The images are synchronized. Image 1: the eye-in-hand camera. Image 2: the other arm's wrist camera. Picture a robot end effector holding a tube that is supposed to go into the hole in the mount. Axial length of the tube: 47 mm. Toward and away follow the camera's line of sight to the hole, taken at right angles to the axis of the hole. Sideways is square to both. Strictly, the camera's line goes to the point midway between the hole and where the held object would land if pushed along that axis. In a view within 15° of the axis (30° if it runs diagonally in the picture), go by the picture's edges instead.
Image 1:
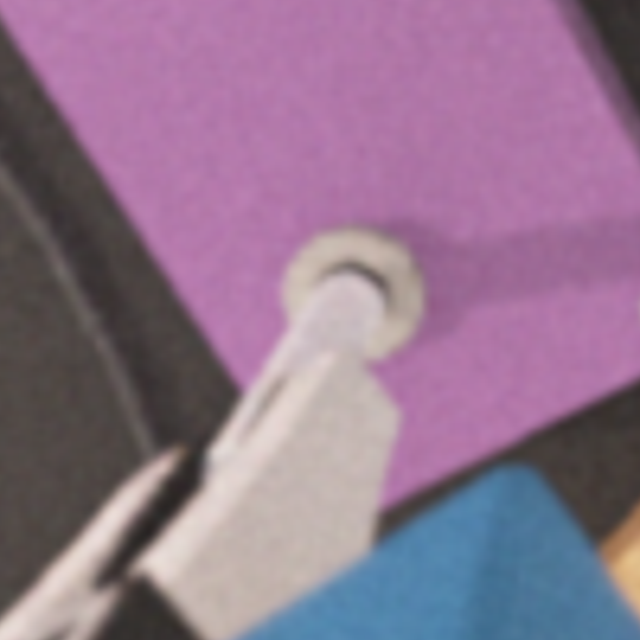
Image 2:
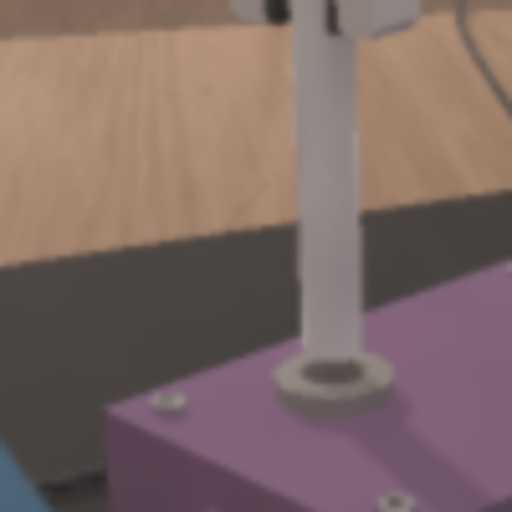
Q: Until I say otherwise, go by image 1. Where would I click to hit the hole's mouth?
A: (352, 298)
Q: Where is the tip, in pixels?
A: (348, 306)
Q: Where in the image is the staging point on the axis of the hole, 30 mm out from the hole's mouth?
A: (297, 396)
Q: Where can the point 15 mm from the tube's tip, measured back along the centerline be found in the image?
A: (322, 352)
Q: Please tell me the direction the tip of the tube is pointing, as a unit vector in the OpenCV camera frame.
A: [-0.02, -0.29, 0.96]
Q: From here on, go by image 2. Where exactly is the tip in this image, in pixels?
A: (333, 350)
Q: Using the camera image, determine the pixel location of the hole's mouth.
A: (333, 371)
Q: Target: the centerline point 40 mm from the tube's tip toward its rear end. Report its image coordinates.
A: (322, 14)
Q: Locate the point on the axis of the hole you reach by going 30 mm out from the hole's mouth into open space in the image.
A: (325, 124)
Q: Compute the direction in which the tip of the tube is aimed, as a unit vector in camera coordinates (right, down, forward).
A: [0.06, 0.94, 0.33]
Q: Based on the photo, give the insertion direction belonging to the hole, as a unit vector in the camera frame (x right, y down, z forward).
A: [0.06, 0.94, 0.33]
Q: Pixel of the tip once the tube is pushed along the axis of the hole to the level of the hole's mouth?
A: (333, 371)
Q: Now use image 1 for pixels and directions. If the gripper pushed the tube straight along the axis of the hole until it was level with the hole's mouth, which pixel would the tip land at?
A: (352, 298)
